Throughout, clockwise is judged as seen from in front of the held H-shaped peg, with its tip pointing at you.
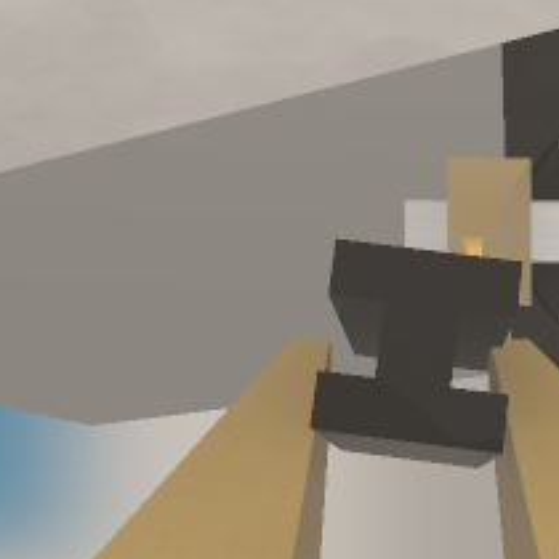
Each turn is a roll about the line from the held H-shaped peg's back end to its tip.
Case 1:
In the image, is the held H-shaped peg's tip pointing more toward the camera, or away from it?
away
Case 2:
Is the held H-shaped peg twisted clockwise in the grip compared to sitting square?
no
